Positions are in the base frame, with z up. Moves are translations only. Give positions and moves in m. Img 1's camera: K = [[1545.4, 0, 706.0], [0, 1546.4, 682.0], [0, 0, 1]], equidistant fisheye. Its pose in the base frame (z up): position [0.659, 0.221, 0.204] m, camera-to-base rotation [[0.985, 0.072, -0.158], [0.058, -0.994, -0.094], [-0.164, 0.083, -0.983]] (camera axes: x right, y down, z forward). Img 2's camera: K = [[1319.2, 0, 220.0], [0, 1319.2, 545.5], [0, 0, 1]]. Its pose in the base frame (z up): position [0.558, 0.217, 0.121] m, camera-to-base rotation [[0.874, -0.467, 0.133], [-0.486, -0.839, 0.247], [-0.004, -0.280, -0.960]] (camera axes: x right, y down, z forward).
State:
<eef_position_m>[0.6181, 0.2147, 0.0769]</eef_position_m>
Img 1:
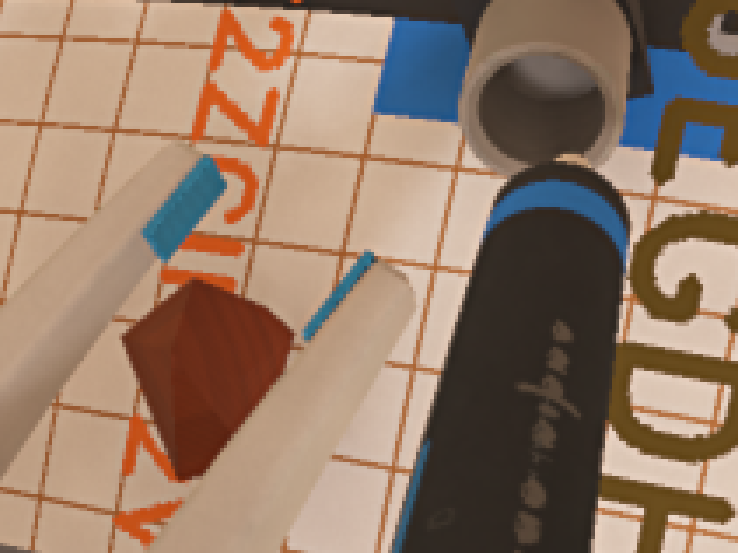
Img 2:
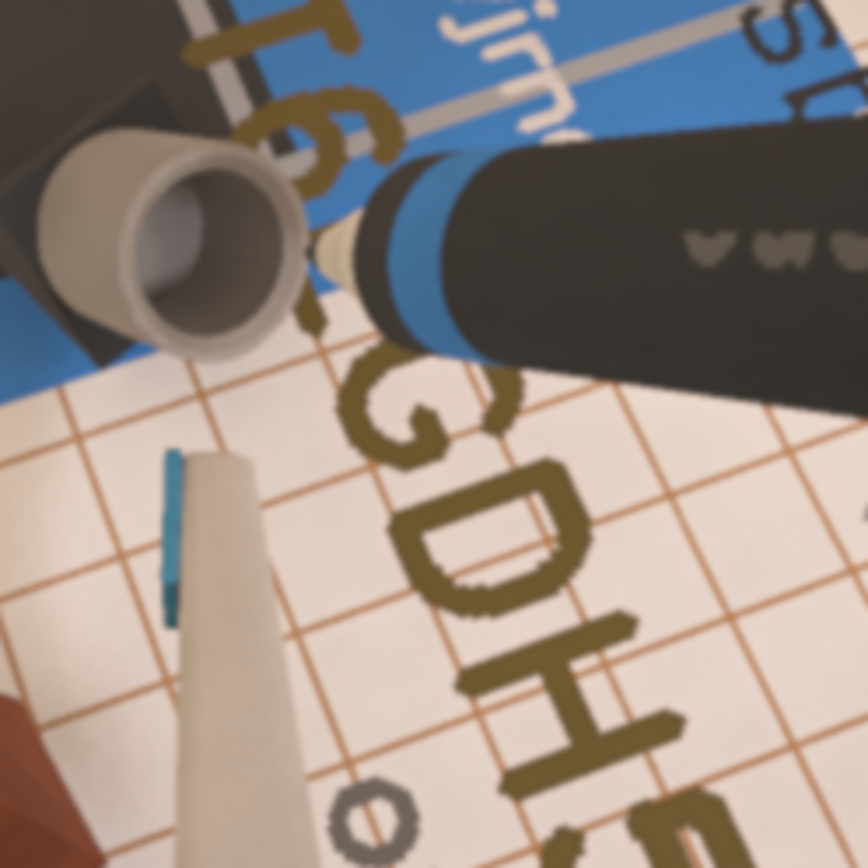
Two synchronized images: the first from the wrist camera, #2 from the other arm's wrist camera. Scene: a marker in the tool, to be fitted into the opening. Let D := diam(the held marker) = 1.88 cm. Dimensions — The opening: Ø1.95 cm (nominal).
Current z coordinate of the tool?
0.0769
